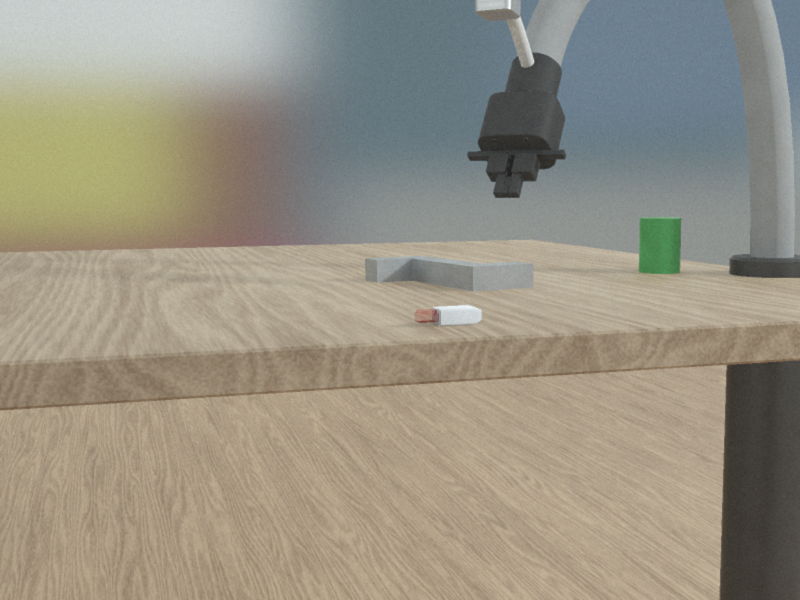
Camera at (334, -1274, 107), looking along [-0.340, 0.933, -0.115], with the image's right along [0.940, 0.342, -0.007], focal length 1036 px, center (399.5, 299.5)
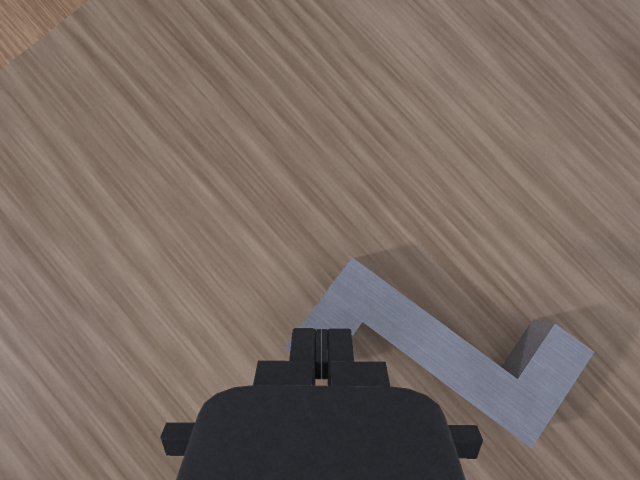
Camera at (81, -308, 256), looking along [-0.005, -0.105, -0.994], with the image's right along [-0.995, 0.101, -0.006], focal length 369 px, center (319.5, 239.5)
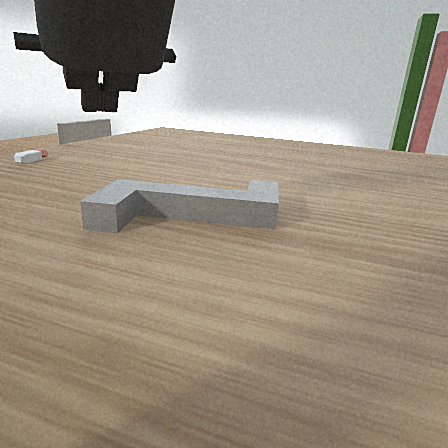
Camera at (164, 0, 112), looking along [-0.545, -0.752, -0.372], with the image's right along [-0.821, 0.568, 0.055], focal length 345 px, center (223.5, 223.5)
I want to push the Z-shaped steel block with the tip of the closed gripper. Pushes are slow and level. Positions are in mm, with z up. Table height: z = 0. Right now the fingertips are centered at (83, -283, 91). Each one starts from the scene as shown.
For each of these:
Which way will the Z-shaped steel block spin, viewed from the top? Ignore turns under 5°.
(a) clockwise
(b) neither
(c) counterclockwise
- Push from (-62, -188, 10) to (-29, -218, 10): b
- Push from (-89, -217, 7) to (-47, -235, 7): b
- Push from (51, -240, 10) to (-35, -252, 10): c
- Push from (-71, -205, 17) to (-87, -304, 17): c
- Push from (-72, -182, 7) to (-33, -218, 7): b
